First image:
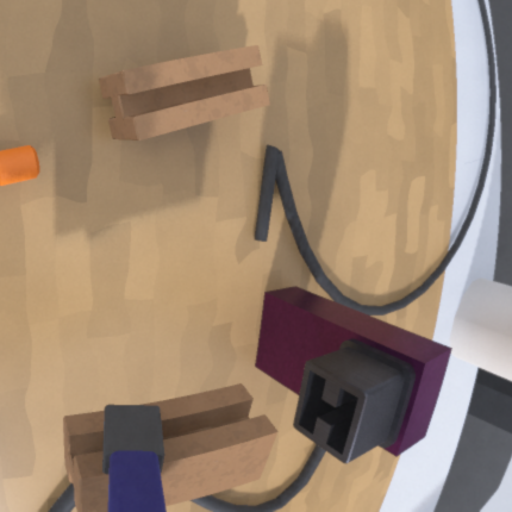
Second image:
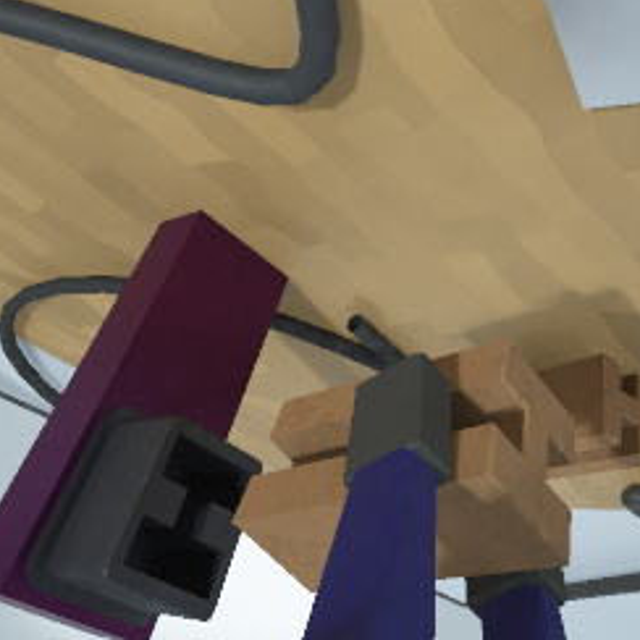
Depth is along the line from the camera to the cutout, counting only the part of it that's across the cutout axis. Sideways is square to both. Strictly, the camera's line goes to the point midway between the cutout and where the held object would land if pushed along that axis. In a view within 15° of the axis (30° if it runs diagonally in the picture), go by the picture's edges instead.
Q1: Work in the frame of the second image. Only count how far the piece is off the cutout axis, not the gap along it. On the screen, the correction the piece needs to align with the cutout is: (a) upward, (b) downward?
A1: (b) downward
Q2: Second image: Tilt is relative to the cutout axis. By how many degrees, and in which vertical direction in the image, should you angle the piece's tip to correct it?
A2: 7° up
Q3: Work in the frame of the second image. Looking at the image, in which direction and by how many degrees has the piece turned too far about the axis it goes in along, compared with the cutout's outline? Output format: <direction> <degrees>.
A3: clockwise 12
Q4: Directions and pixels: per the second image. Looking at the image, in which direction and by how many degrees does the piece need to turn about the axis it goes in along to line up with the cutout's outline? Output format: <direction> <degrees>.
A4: counterclockwise 12
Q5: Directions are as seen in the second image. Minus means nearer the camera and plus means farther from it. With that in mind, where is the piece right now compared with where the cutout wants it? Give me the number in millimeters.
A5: +1 mm
